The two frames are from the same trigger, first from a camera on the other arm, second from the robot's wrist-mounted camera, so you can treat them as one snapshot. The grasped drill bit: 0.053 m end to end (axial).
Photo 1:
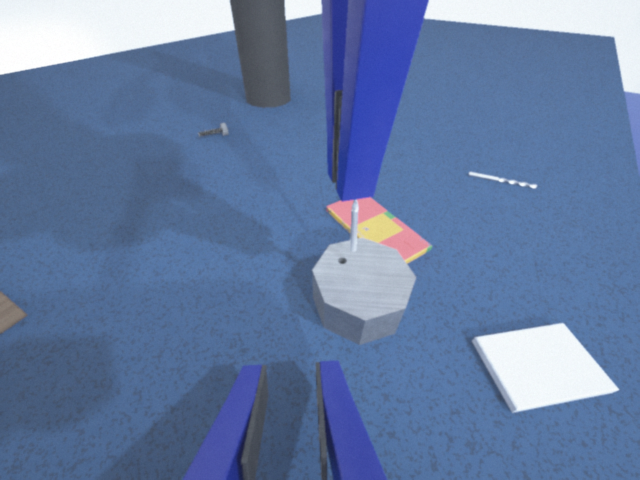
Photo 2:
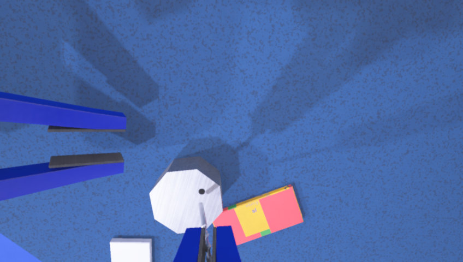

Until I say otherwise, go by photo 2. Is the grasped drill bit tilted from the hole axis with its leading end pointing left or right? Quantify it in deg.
10 degrees left

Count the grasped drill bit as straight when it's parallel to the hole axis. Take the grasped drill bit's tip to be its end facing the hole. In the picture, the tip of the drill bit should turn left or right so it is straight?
right

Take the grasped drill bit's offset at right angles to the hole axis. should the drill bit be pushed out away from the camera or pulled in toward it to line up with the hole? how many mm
pulled in toward the camera, 5.1 mm

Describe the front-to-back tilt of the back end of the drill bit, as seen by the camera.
Leaning toward the camera
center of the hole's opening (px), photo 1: (342, 260)
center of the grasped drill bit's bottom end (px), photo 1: (353, 250)
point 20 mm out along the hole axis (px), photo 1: (345, 232)
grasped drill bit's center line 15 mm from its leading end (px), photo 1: (354, 225)
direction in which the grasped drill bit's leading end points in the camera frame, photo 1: [0.04, 0.81, 0.58]
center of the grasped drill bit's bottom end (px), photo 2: (200, 204)
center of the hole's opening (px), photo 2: (201, 191)
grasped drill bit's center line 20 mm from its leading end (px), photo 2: (203, 223)
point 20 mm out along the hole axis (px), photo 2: (199, 208)
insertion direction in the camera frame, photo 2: [-0.06, -0.24, 0.97]
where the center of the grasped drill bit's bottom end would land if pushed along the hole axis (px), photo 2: (201, 198)
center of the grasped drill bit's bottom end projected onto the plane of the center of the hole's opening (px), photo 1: (351, 259)

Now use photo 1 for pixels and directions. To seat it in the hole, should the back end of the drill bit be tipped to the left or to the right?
right
